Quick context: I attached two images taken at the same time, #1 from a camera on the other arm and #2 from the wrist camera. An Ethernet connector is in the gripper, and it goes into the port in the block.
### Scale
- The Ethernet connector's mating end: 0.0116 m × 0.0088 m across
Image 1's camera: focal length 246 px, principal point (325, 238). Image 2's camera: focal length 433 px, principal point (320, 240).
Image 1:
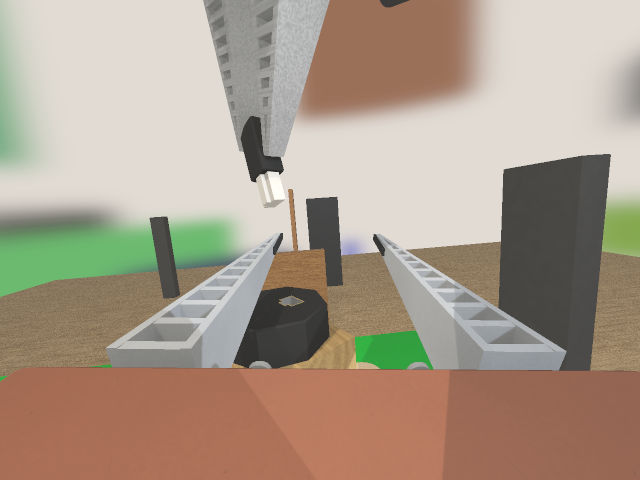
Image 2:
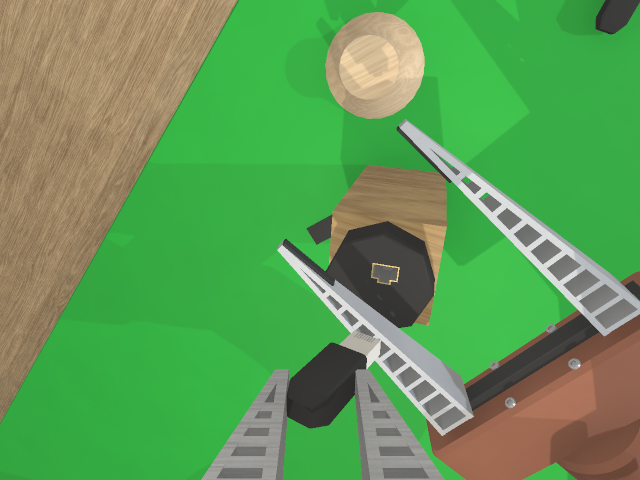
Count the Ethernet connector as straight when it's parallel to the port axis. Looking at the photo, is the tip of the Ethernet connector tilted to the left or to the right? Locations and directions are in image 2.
To the right.
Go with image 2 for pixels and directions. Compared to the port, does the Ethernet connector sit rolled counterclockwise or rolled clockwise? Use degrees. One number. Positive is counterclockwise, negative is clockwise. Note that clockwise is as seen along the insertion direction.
3
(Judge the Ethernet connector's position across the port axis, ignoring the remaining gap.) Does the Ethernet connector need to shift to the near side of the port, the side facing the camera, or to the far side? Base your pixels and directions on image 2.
near
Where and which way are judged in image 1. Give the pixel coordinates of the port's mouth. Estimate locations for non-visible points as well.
(291, 300)
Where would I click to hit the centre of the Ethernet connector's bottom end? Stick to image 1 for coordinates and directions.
(274, 203)
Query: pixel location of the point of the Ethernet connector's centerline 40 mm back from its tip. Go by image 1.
(256, 132)
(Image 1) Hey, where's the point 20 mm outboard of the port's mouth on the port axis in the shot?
(288, 265)
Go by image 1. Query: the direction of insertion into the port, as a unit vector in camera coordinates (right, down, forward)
[0.07, 0.99, 0.15]
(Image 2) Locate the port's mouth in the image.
(385, 272)
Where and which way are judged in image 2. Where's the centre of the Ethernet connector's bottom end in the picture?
(367, 342)
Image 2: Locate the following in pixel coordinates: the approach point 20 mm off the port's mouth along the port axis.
(379, 291)
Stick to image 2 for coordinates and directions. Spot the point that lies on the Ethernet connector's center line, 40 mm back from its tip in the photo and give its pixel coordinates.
(308, 402)
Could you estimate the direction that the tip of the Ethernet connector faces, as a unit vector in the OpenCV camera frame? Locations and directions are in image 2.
[0.55, -0.30, 0.78]
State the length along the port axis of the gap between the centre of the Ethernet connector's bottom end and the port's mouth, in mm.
54 mm
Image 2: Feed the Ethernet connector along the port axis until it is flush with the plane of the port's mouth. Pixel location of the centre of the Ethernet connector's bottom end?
(384, 280)
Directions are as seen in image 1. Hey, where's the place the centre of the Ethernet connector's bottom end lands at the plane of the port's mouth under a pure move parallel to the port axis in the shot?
(284, 303)
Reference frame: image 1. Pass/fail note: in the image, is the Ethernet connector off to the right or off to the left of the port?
Off to the left
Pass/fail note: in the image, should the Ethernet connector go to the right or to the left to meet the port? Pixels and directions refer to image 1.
To the right
